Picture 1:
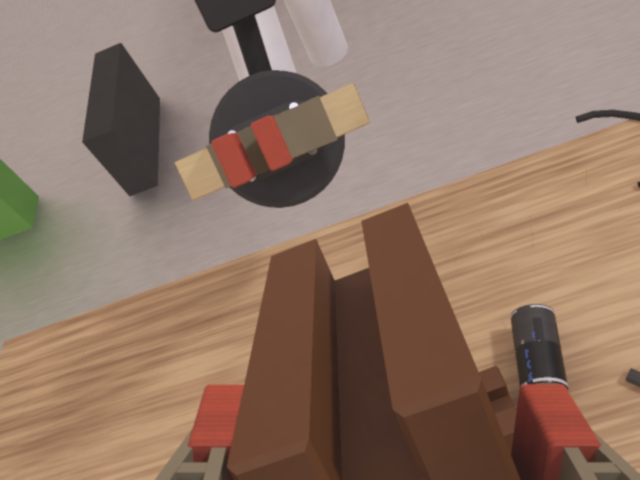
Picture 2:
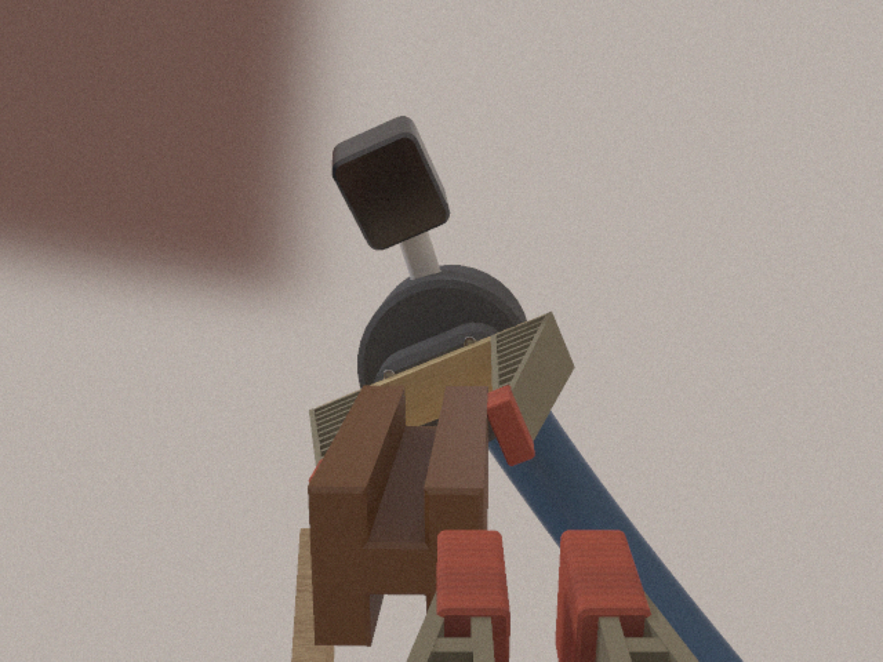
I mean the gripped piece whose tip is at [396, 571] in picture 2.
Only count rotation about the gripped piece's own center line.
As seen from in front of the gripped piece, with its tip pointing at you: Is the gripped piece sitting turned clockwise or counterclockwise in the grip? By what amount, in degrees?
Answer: Clockwise, 23 degrees
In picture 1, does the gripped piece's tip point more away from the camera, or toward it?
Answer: Away
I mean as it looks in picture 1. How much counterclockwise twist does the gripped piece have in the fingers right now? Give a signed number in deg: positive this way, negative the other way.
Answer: 23
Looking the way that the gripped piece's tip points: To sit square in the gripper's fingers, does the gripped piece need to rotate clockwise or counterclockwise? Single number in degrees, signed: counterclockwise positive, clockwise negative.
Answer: -23
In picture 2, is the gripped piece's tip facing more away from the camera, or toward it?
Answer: Toward
